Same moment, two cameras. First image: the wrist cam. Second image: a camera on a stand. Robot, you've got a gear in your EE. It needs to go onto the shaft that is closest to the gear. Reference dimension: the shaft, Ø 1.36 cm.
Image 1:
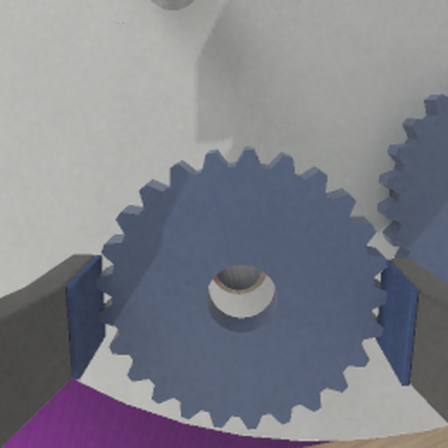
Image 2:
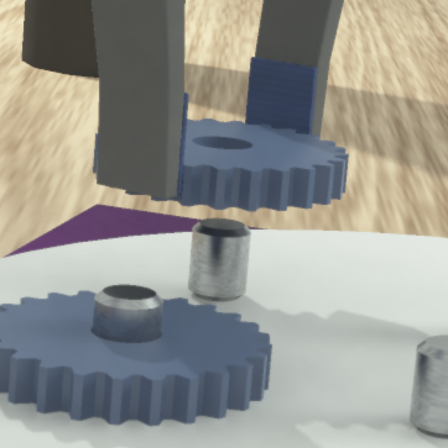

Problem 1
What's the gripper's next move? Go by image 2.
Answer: Shift the gear 0.2 cm right. Then guide it straight on.
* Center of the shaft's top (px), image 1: [238, 267]
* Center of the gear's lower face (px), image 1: [241, 286]
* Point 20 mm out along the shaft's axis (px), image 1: [238, 294]
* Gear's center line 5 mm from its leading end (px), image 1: [241, 293]
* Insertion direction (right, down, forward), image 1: [0.02, -0.28, 0.96]
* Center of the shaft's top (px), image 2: [222, 223]
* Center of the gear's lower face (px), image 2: [219, 180]
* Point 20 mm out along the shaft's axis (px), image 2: [229, 139]
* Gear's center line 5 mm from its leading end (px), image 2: [221, 159]
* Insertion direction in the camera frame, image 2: [-0.09, 0.97, 0.20]
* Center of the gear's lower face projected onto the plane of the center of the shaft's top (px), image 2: [215, 223]
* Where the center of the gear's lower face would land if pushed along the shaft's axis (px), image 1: [241, 273]
